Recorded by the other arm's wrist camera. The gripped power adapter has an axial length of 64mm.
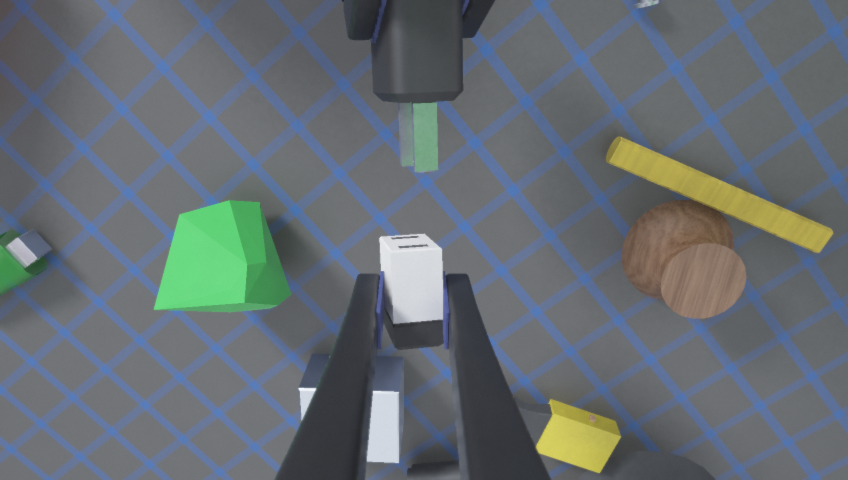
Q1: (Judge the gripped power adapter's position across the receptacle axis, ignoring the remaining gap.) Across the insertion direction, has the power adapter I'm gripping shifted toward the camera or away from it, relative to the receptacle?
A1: It has shifted away from the camera.

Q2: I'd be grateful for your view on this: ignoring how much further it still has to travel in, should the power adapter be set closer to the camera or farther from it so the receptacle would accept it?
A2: closer

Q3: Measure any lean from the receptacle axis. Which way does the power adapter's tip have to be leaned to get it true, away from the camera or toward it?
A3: Toward

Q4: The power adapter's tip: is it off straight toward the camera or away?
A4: Away, by 3.1°.

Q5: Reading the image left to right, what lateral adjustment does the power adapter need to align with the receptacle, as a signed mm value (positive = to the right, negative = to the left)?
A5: -3.3 mm

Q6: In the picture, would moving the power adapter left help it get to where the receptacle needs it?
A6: Yes
